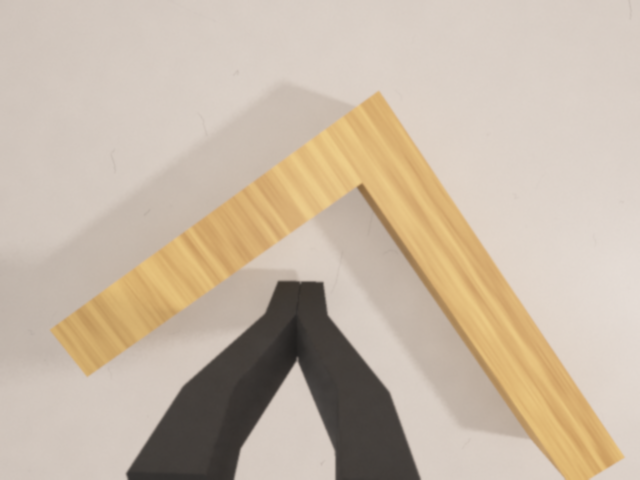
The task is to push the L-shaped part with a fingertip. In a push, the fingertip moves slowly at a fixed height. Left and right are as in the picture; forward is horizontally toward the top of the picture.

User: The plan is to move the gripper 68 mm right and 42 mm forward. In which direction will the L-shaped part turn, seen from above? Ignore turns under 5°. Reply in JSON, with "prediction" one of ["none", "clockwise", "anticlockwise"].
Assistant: {"prediction": "none"}

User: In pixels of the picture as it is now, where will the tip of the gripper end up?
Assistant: (458, 208)

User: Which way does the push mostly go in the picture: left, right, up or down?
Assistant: right

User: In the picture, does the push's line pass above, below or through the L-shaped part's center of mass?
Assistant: Through it

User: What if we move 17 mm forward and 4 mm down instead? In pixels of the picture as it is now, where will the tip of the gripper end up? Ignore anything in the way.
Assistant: (301, 264)
